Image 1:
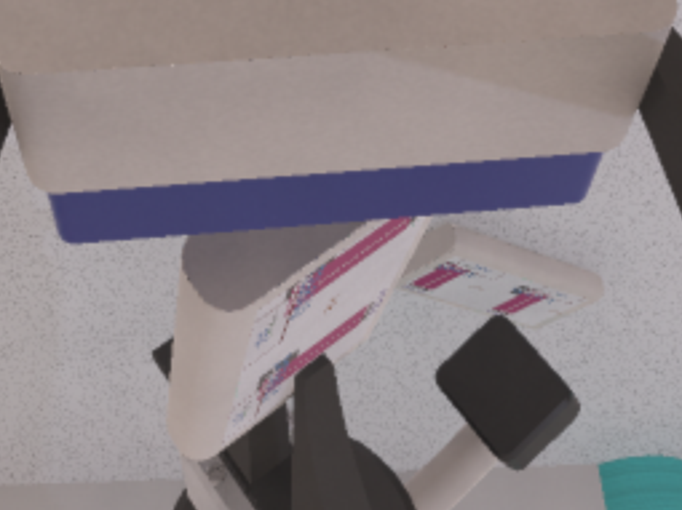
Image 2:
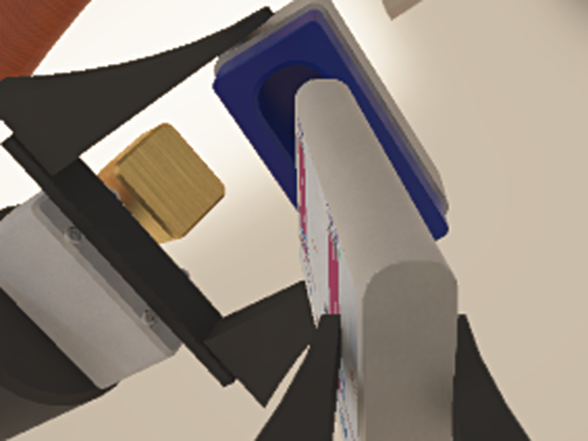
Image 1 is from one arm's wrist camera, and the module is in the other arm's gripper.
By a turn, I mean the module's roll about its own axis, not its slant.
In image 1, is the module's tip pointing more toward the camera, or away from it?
toward
